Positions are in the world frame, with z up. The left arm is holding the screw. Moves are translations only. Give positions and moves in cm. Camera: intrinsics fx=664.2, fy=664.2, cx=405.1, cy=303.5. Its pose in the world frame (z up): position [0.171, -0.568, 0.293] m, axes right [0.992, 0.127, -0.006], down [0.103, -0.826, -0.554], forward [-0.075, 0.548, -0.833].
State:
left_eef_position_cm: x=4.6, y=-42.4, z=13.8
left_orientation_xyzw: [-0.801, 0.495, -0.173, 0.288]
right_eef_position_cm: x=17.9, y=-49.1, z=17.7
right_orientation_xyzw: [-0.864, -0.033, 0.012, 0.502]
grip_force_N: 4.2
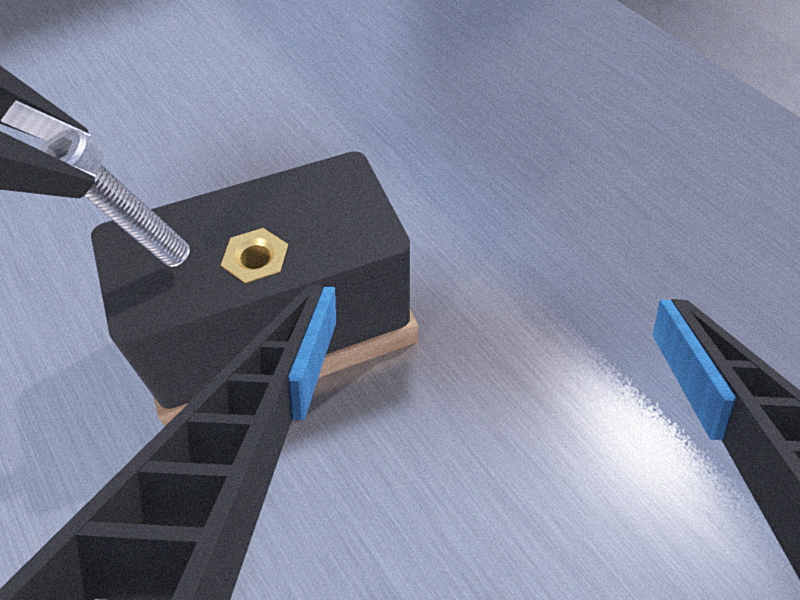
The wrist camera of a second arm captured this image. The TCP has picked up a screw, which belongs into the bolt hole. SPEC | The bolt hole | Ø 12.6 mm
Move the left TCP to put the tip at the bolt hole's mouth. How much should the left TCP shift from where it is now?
x=2.7, y=1.0, z=-0.8
